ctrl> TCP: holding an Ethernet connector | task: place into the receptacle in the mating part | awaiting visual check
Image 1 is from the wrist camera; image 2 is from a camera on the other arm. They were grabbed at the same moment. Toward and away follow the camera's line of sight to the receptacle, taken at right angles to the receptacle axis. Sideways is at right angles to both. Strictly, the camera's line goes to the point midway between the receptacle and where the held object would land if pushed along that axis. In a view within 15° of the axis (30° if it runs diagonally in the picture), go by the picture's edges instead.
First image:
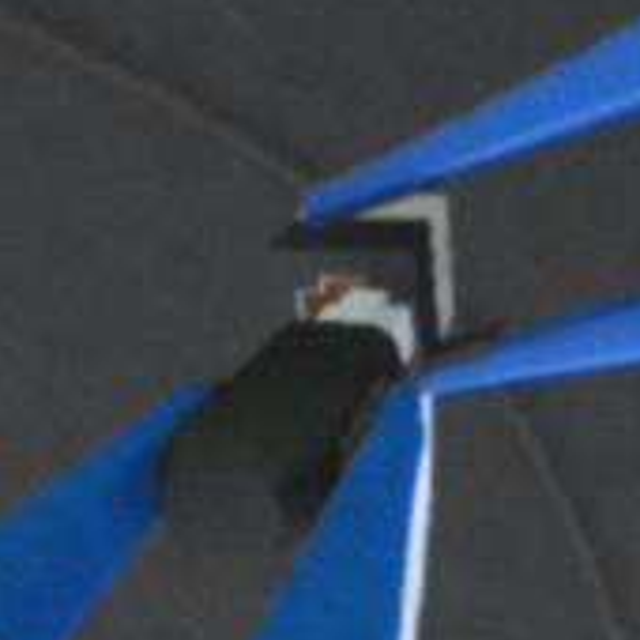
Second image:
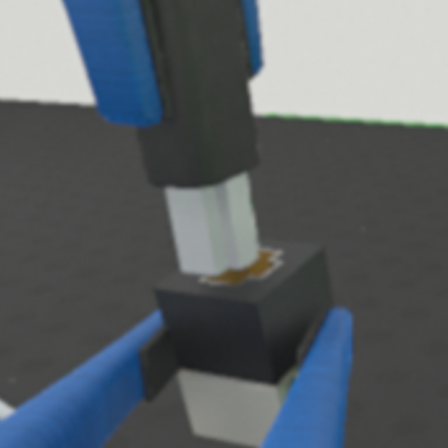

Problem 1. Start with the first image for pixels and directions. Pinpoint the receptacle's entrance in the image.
(346, 317)

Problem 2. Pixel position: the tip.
(371, 326)

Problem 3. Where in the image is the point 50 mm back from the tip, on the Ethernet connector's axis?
(237, 495)

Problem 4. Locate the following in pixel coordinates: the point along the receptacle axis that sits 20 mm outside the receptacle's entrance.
(311, 371)

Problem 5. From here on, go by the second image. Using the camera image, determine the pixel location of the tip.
(221, 261)

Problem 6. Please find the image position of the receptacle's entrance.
(241, 266)

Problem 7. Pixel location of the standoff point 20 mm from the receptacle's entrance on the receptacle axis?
(216, 153)

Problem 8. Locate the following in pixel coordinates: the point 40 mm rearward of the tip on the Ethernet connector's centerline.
(175, 5)

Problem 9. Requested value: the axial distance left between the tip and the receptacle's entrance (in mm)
3.0 mm

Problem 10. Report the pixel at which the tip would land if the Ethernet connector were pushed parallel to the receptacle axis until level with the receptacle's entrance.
(225, 277)

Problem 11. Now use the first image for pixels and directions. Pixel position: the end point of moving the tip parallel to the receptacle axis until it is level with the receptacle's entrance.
(375, 319)

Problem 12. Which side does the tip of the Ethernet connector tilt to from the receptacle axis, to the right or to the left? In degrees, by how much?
right, 4°

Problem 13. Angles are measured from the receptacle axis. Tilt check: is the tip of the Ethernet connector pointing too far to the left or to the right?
right
